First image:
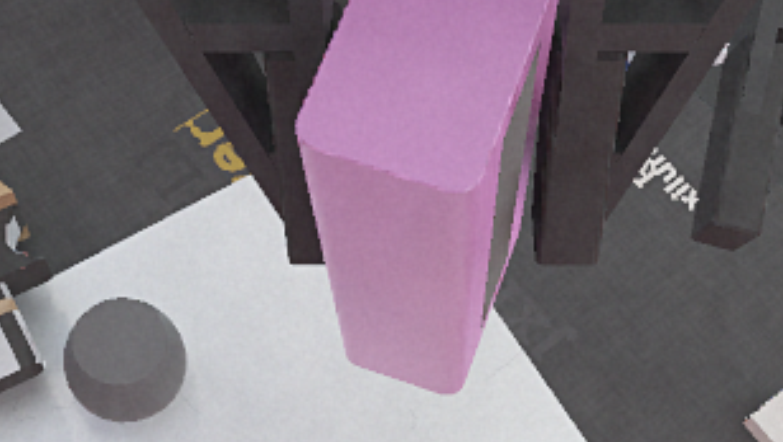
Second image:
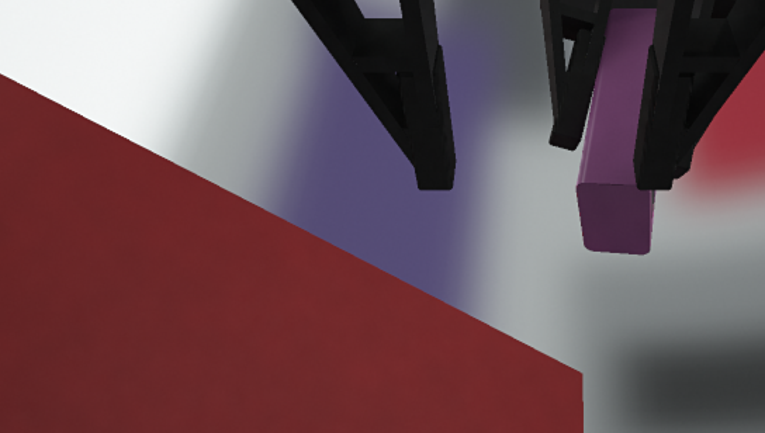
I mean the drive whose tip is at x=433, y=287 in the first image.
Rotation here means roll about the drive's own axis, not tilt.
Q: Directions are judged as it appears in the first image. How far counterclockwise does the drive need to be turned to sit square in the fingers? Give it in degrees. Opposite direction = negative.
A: +19
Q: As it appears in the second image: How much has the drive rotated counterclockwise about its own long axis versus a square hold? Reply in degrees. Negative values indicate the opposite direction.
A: +19
